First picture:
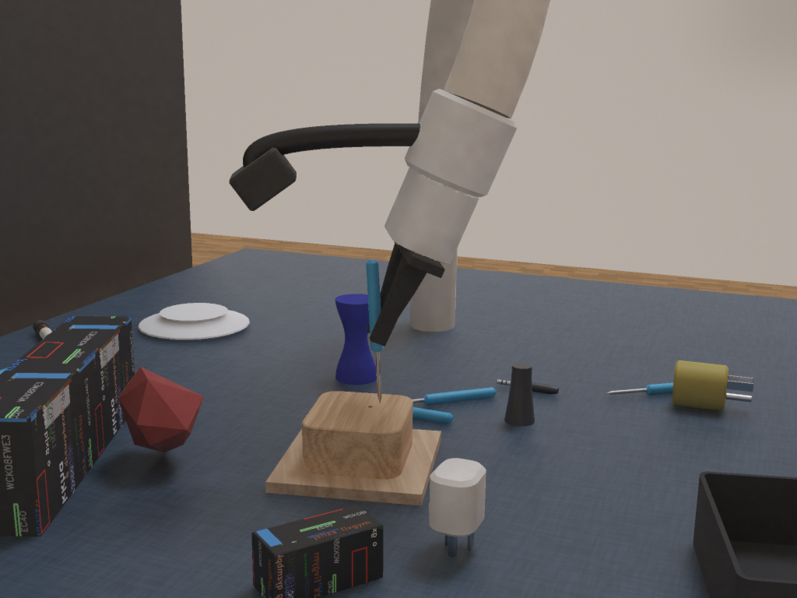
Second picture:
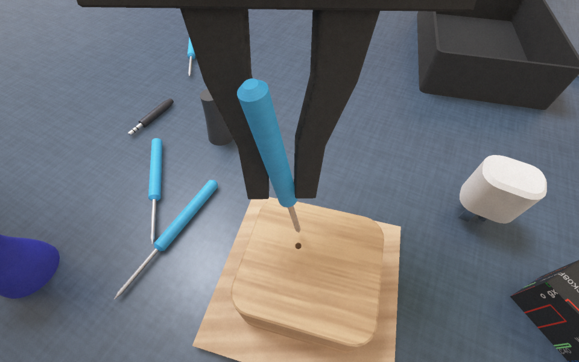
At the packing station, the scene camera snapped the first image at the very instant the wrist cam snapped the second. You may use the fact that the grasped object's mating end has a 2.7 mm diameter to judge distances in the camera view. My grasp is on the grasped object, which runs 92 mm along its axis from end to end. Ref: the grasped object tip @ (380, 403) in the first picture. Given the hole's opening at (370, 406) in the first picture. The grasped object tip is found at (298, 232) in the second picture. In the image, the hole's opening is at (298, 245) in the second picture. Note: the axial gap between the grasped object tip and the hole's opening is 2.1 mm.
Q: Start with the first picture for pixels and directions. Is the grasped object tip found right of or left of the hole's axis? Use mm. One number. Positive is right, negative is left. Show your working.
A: Tip at (380, 403), hole at (370, 406)
Gap along the axis ≈ 2.1 mm
Pushed straight in, it lands at (380, 406)
Its miss has a component of 9.8 px right
Scale that way ≈ 1.56 px/mm
Offset = 9.8 / 1.56 = 6.3 mm
Final answer: 6.3
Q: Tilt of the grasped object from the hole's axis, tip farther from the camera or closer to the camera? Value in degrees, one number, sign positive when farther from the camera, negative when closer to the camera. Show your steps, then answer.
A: If it were straight, the grasped object would be seen about 69° from end-on
It's seen about 78° from end-on
Its tail end leans 78 - 69 = 9° farther from the camera, so its tip points closer to the camera
Final answer: -9
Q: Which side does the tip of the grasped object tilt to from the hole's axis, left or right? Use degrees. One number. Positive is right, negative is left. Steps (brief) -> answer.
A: Tip at (380, 403)
50 mm back along its center line: (375, 325)
If it were straight, that would be at (380, 328)
The difference has a component of 4.9 px left
At about 1.59 px/mm, that's 4.9 / 1.59 = 3.1 mm
Its tail end leans asin(3.1 / 50) = 4° that way, so its tip points right
Final answer: 4
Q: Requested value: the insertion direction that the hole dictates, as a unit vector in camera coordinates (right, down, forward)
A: [-0.01, 0.97, 0.25]
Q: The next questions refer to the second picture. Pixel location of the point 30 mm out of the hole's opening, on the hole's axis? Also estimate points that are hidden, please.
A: (299, 217)
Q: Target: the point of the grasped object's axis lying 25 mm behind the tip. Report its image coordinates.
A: (291, 210)
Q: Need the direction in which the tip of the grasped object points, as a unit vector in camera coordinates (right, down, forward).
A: [0.15, 0.53, 0.83]
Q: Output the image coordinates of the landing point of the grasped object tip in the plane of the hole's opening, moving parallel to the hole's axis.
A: (298, 234)
